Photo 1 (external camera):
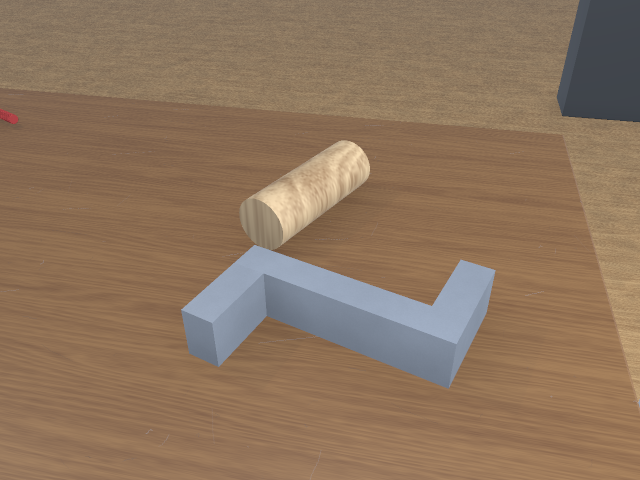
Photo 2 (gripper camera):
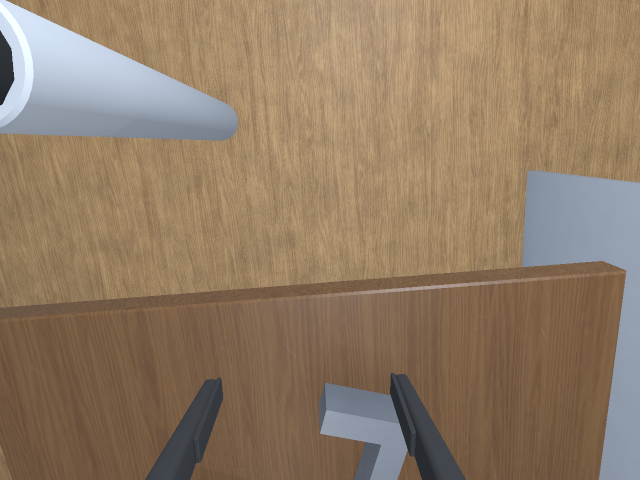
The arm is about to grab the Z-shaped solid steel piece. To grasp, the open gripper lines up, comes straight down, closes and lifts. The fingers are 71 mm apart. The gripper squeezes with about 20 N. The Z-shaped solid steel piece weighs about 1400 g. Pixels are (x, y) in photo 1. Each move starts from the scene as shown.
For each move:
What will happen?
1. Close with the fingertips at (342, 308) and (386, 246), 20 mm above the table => A finger hits the Z-shaped solid steel piece on the way in.
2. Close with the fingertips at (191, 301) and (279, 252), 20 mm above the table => It slips out as the fingers close.
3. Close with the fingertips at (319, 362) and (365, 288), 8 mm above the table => It's held firmly, and lifts cleanly.
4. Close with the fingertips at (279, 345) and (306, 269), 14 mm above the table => It swings in the fingers, since they grip too far from its center of mass.
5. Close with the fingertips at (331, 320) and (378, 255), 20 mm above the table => It's held firmly, and lifts cleanly.
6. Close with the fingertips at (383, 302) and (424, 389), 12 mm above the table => It swings in the fingers, since they grip too far from its center of mass.
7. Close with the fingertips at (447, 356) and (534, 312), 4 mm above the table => A finger hits the Z-shaped solid steel piece on the way in.
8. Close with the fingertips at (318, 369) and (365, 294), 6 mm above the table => It's held firmly, and lifts cleanly.
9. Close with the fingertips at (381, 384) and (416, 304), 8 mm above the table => It swings in the fingers, since they grip too far from its center of mass.
